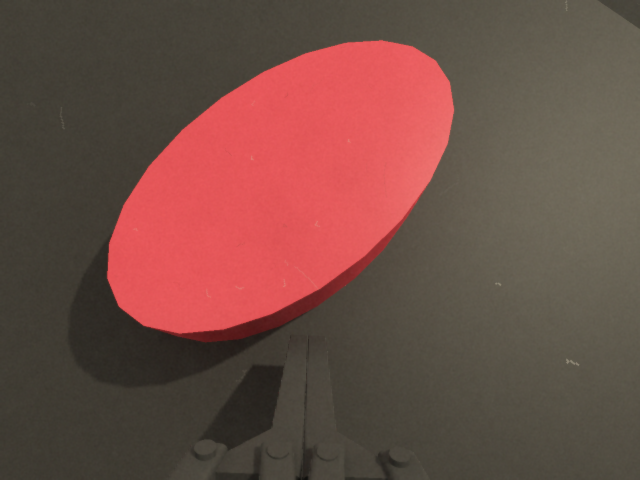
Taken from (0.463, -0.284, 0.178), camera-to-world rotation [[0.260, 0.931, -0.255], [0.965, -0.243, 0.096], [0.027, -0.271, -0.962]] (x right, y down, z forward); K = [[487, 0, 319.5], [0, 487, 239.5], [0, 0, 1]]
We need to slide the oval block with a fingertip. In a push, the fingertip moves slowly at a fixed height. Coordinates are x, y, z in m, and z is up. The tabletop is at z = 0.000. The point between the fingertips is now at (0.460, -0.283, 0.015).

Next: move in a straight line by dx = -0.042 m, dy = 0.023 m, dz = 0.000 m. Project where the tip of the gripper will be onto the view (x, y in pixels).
(340, 230)

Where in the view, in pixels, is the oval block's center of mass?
(291, 194)

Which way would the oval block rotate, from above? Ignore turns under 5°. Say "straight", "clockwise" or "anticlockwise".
anticlockwise

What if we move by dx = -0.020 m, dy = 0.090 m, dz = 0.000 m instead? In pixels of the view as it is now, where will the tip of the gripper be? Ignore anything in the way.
(540, 240)

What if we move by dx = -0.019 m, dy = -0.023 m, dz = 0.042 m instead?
(196, 311)

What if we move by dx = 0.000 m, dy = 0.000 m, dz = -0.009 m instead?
(306, 367)

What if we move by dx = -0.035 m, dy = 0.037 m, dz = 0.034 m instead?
(401, 205)
